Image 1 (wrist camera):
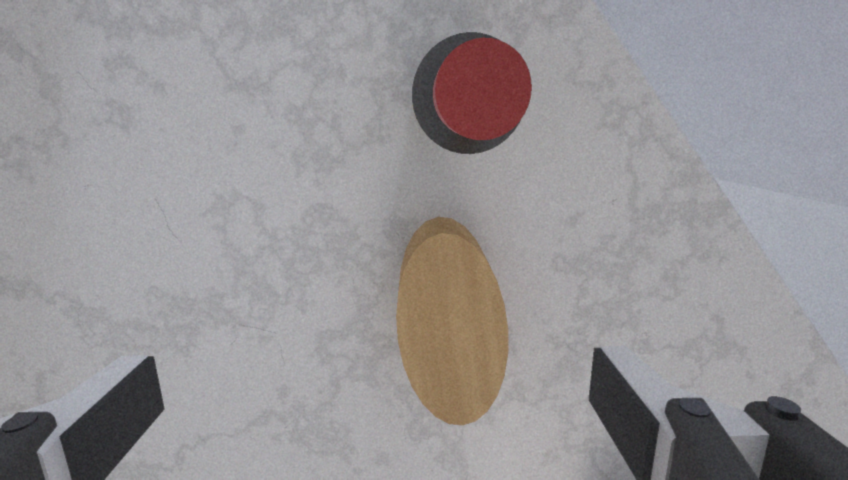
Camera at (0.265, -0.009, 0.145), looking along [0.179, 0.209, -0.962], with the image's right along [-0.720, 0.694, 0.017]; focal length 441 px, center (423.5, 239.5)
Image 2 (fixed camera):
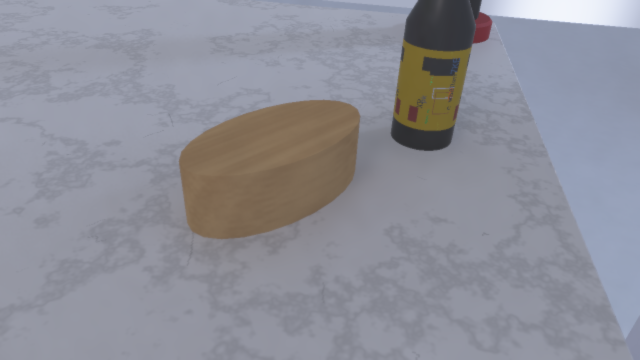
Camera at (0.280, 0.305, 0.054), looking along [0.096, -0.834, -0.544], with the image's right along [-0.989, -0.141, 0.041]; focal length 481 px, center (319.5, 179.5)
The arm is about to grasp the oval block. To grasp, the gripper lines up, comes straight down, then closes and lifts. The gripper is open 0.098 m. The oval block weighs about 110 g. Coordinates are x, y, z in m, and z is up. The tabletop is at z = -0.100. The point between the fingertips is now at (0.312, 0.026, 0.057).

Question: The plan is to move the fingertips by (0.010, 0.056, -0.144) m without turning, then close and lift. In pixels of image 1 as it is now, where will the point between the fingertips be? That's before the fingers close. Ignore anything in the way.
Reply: (456, 306)

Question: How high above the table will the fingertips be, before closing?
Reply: 0.013 m

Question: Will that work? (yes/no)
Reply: yes
